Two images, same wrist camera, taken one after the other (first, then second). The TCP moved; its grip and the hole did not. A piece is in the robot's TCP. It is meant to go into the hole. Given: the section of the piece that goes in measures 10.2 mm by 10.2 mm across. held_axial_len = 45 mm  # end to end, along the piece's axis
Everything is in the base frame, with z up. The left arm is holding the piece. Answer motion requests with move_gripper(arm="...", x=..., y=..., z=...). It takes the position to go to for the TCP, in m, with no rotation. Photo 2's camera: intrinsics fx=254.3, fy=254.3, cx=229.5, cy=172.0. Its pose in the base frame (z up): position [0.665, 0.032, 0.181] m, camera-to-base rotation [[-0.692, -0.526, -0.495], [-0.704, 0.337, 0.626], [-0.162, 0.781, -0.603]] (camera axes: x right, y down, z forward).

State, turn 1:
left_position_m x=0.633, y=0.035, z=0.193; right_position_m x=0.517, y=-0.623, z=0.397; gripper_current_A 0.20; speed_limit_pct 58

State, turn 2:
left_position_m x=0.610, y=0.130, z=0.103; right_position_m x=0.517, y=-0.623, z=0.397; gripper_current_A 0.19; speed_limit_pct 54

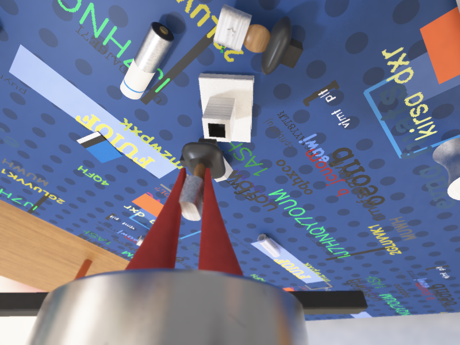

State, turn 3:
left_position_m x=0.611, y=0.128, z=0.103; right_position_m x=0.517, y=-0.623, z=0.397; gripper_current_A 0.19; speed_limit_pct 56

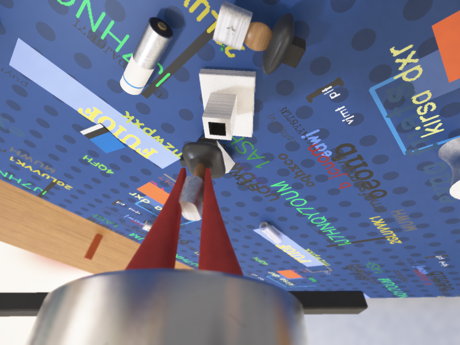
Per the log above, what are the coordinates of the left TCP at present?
x=0.611, y=0.128, z=0.103
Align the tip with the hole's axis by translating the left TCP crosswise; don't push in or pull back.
move_gripper(arm="left", x=0.609, y=0.127, z=0.103)
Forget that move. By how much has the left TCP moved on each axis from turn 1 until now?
x=-0.022, y=0.093, z=-0.090
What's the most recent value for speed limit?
56%
